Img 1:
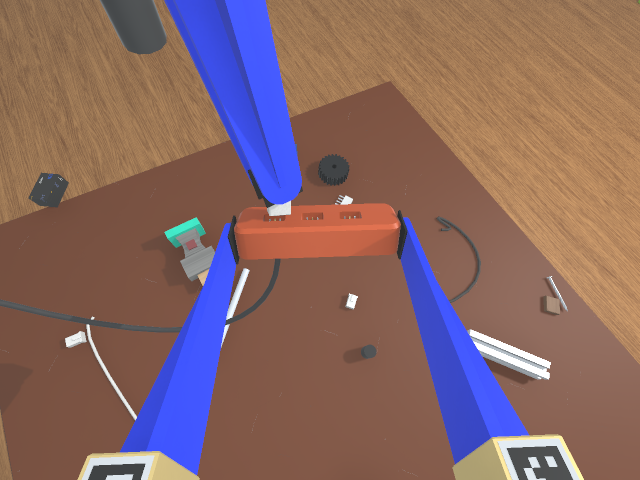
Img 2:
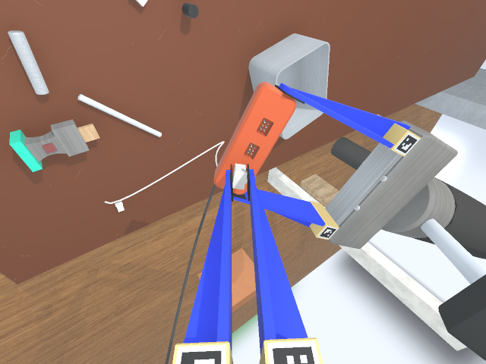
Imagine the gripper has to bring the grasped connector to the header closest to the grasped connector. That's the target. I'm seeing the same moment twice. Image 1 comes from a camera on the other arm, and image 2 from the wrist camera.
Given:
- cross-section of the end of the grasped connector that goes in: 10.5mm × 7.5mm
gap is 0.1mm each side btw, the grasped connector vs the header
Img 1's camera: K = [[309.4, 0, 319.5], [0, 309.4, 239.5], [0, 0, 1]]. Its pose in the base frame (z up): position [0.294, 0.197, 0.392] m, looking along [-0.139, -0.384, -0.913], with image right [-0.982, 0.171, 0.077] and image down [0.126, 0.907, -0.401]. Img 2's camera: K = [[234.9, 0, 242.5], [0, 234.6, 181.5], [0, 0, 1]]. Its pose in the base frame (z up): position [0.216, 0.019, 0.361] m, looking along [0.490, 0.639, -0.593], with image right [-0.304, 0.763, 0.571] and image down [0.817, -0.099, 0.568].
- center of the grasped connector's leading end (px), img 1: (278, 212)
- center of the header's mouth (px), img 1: (274, 217)
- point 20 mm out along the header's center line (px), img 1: (270, 178)
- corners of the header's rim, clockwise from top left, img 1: (264, 214), (286, 213), (284, 220), (262, 221)
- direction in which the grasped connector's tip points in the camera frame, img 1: [-0.06, 0.87, 0.48]
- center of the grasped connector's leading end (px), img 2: (239, 170)
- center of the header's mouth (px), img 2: (239, 172)
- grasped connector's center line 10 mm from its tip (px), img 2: (239, 176)
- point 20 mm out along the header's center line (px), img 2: (240, 187)
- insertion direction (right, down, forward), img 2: [-0.03, -0.51, 0.86]
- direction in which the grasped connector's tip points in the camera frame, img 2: [-0.03, -0.43, 0.90]
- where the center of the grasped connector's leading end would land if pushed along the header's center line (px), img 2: (239, 169)
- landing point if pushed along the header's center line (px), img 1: (279, 215)

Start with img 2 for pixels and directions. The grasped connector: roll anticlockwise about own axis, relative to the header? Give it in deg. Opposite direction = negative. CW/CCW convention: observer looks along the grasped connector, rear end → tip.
+16

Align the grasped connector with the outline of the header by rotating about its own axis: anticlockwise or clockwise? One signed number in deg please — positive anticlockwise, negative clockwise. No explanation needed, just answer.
-16

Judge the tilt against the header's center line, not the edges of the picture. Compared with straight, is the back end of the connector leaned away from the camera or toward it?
Toward the camera

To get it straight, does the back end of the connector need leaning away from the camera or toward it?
Away from the camera

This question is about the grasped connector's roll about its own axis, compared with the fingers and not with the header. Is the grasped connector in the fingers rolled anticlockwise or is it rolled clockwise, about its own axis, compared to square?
clockwise

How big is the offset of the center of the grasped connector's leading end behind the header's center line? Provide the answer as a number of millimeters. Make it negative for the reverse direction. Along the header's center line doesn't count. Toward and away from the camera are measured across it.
-2.6

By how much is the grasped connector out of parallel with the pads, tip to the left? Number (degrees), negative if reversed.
0
